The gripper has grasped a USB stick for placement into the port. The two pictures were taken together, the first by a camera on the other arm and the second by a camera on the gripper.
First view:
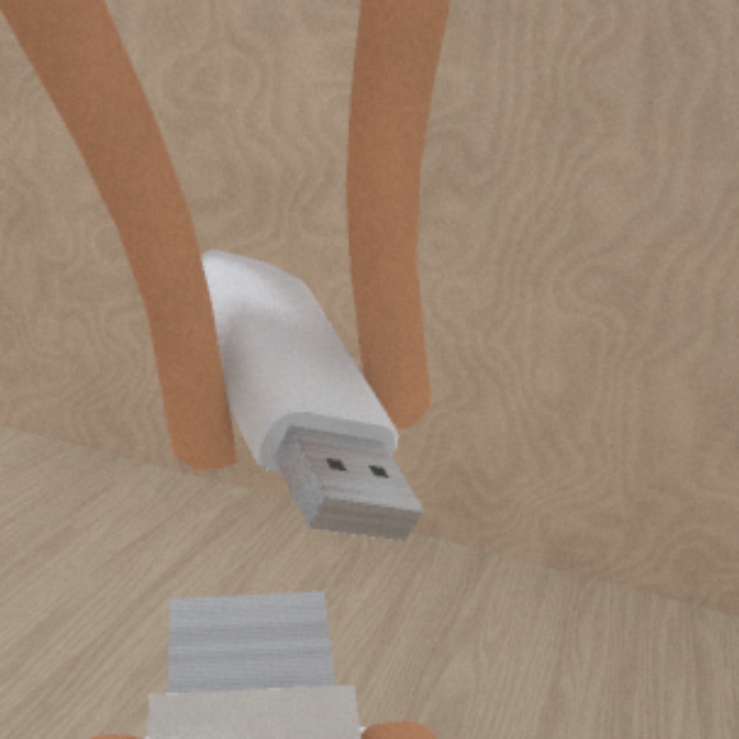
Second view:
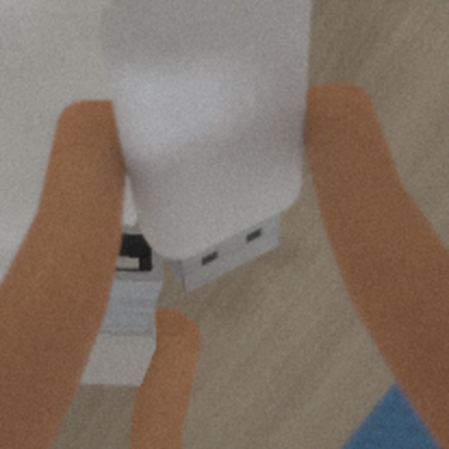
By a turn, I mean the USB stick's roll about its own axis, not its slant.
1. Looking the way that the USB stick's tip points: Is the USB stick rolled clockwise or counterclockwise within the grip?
Counterclockwise

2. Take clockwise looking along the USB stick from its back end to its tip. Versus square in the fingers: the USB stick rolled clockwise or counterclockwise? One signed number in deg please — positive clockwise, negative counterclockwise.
-25

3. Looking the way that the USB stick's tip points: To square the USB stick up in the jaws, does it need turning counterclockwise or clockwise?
Clockwise

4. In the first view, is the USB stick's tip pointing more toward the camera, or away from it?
Toward

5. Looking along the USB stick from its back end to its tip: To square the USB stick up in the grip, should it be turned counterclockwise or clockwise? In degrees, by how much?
25° clockwise
